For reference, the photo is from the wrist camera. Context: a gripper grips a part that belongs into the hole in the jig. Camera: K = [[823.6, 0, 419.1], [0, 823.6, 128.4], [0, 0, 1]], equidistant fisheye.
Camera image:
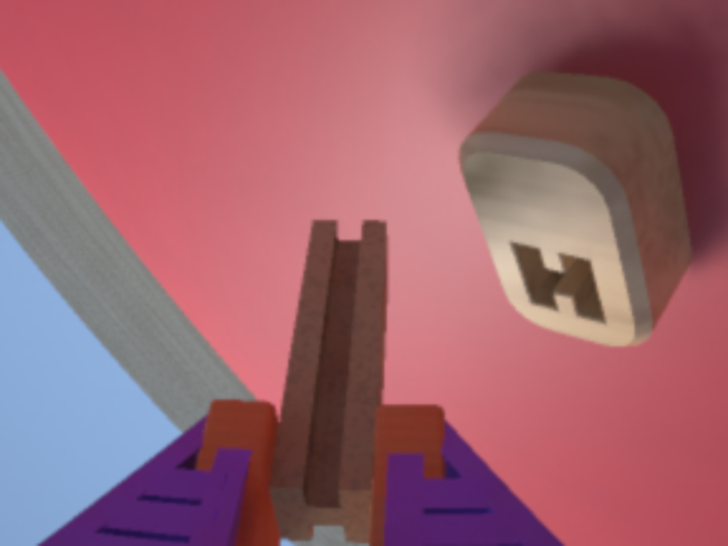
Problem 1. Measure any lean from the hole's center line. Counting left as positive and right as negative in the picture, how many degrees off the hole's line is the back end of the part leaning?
-25.4°
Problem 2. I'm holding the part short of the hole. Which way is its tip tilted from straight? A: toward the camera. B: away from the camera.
B
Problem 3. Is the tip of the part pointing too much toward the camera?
No
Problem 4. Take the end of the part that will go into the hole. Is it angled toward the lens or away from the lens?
Away from the lens
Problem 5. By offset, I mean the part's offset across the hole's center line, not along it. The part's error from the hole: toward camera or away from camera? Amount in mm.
Away from camera, 20.4 mm.
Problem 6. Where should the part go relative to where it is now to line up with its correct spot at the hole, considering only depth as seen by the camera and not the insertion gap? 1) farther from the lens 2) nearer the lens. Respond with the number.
2
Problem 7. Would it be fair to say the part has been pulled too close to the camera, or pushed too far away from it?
pushed
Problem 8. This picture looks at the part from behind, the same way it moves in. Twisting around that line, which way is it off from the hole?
Clockwise.
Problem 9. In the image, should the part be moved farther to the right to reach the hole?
Yes
